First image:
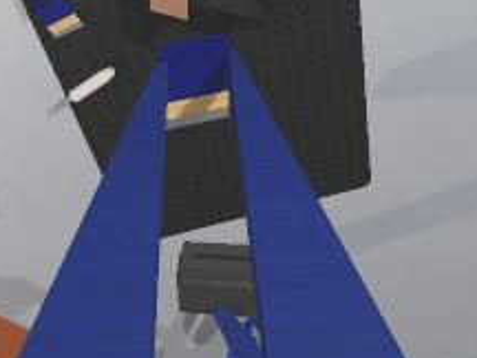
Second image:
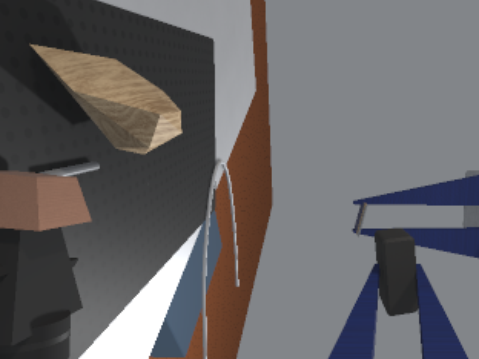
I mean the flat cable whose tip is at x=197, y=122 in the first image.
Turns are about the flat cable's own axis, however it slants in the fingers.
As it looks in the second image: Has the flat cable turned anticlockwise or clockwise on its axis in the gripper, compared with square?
Clockwise
